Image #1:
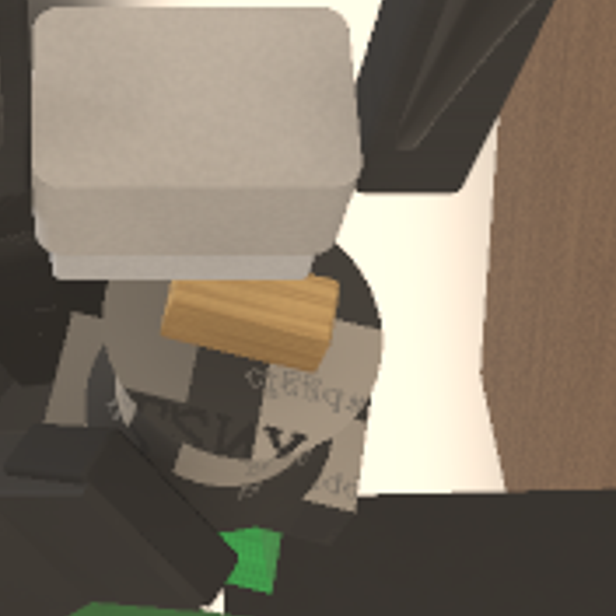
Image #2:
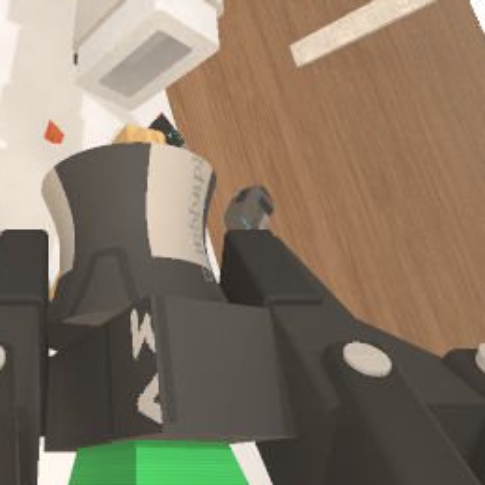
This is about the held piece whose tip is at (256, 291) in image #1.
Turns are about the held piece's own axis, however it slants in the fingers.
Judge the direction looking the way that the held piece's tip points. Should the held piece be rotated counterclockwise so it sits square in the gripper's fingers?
yes
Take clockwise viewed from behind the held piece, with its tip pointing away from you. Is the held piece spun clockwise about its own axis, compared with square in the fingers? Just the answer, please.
yes
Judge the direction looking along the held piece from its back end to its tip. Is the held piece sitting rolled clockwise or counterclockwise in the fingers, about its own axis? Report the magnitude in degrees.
20 degrees clockwise
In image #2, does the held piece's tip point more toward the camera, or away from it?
away
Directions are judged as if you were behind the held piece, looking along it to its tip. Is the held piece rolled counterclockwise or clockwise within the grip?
clockwise
